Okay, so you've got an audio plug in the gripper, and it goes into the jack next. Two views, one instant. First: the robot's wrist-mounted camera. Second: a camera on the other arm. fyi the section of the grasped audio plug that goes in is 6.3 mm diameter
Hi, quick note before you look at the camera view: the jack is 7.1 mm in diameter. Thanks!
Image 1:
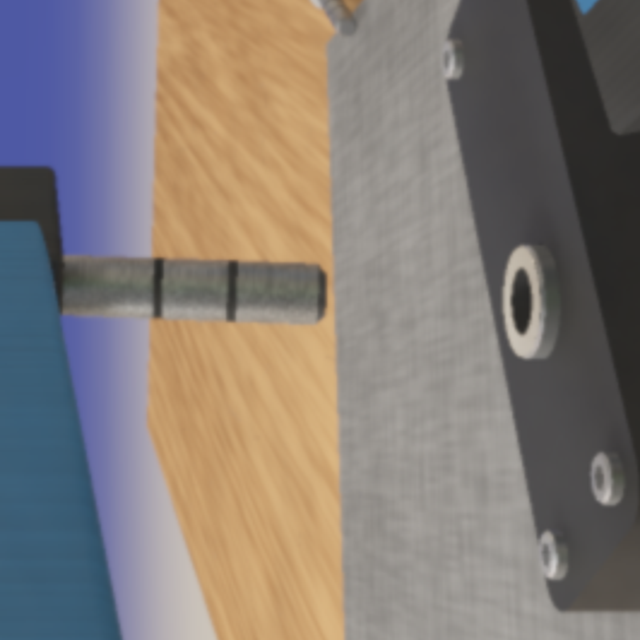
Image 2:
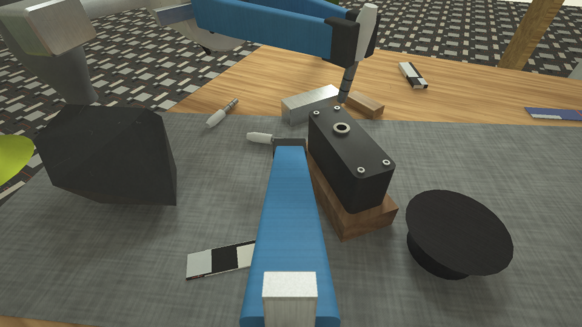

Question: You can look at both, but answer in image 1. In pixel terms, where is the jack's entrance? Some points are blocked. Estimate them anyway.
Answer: [521, 301]

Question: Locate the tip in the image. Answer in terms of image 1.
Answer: [326, 294]

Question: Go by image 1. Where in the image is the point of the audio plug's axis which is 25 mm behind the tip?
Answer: [81, 285]

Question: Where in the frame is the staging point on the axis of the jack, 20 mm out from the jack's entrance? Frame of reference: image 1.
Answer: [329, 301]

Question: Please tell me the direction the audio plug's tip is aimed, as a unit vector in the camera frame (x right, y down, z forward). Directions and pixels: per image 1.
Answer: [0.99, 0.03, -0.15]

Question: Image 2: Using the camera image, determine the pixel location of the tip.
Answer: [340, 101]

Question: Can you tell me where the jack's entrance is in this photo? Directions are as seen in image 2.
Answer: [341, 127]

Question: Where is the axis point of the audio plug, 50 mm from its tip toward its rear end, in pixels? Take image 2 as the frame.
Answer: [366, 18]

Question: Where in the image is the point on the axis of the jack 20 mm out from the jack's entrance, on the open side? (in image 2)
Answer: [345, 102]

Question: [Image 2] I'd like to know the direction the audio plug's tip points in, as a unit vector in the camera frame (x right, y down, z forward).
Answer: [-0.12, 0.66, 0.74]

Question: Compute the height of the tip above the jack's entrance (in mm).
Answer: 21 mm

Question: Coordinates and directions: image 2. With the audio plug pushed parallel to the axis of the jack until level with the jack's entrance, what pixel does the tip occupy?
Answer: [337, 127]

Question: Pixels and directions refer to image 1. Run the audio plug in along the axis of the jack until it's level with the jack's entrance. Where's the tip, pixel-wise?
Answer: [530, 294]

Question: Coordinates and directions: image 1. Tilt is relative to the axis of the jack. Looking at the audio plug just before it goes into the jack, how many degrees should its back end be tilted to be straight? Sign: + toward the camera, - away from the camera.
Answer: +9°

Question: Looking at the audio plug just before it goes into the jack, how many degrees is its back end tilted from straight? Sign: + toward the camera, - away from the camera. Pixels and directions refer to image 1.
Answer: -9°

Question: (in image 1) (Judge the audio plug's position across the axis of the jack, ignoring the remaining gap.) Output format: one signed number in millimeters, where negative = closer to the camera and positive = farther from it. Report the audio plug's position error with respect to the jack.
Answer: -3

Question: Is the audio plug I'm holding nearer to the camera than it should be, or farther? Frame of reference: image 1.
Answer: It's nearer than it should be.

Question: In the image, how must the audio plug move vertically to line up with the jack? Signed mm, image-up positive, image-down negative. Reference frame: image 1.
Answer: -1 mm

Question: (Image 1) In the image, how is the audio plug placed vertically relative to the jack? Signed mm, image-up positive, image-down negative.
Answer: +1 mm

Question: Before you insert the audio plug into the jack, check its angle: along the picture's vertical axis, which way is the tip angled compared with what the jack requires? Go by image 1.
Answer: Down

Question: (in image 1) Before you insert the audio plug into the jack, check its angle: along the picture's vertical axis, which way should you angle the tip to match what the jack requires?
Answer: Up
